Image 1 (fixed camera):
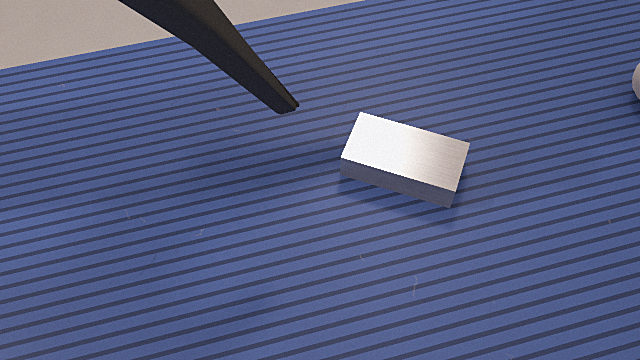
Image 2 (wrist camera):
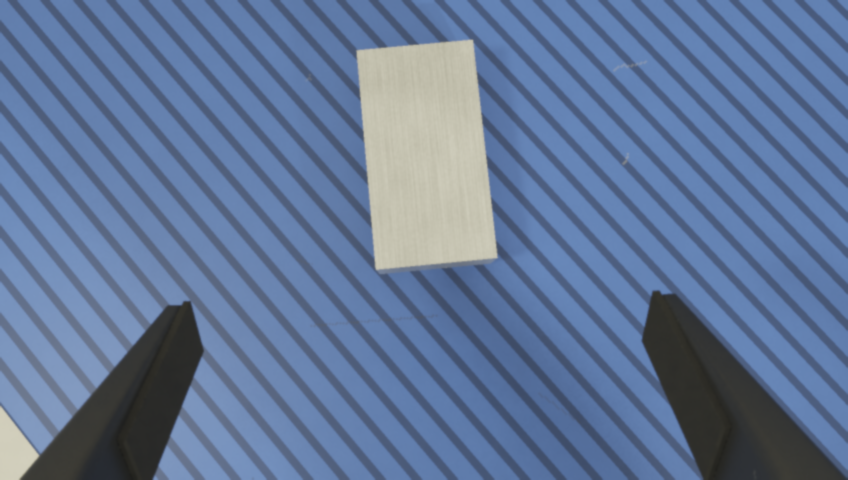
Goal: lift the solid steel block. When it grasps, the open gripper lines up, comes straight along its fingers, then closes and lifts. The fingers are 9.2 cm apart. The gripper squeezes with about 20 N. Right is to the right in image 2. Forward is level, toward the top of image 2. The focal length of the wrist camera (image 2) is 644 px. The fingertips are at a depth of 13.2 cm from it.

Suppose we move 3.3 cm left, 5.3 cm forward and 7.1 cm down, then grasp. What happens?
A finger hits the solid steel block on the way in.

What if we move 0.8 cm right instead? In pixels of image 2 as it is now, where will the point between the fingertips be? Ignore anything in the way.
(461, 320)

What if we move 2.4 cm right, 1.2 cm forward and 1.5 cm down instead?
(528, 269)

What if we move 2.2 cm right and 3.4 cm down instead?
(508, 321)

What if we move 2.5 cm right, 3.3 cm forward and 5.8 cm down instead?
(504, 210)

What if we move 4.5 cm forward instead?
(422, 106)

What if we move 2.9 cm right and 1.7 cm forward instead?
(560, 239)
